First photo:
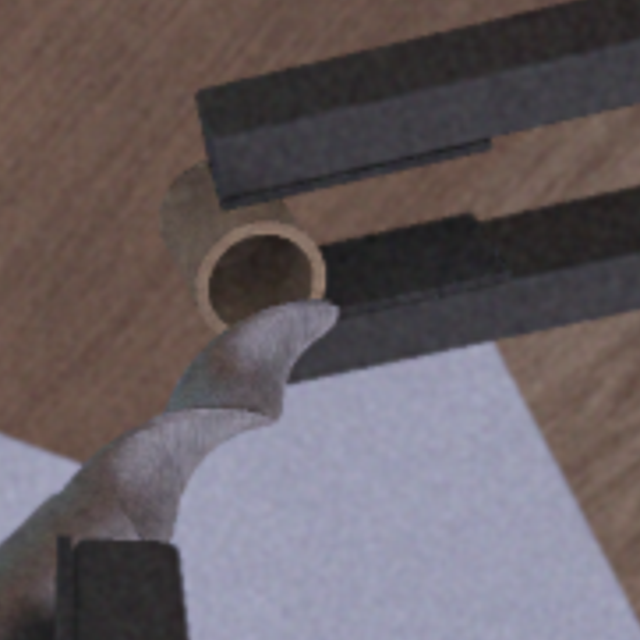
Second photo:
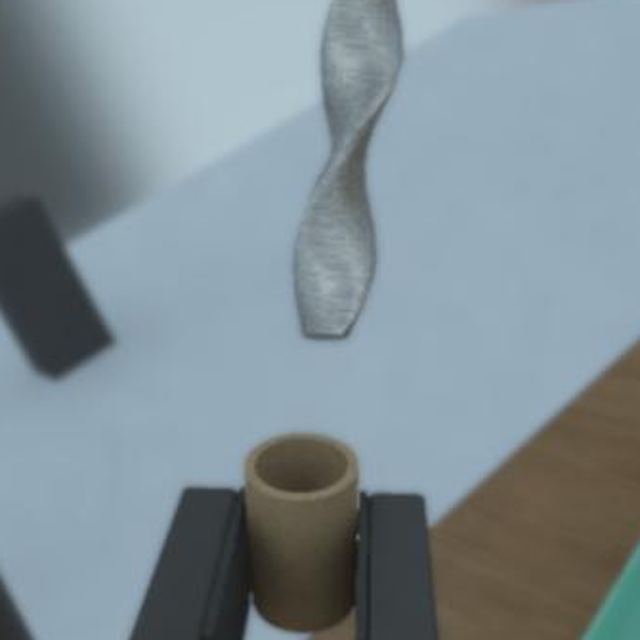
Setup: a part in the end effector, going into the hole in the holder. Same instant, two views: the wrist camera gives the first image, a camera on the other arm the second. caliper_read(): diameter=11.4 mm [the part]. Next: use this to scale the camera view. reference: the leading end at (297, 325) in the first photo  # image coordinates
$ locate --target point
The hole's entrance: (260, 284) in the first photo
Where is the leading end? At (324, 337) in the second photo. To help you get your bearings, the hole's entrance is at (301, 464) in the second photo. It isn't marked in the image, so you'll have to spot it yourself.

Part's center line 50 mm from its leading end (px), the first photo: (104, 527)
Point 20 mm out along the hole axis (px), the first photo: (301, 348)
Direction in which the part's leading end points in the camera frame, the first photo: [0.49, -0.39, 0.78]
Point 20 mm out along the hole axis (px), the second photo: (298, 343)
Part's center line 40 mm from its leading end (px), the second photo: (363, 43)
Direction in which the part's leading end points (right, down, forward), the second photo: [-0.13, 0.99, -0.02]
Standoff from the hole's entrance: 21.1 mm
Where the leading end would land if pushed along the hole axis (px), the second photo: (325, 464)
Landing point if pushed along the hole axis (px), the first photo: (255, 259)
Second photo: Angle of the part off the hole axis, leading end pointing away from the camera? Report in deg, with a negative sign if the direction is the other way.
-35
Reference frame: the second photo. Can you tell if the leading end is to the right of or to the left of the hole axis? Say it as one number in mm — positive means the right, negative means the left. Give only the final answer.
3.5
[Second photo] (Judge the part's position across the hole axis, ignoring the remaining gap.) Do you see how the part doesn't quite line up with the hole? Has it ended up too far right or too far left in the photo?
It's ended up too far right.
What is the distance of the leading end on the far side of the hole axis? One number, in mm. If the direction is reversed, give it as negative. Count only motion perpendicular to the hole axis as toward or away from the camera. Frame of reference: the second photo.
-0.1
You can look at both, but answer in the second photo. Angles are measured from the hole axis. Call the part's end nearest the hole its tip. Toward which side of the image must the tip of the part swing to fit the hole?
Right
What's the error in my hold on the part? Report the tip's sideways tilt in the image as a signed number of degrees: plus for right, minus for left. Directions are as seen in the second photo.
-8°
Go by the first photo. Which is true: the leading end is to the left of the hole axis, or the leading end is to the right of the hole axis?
Left
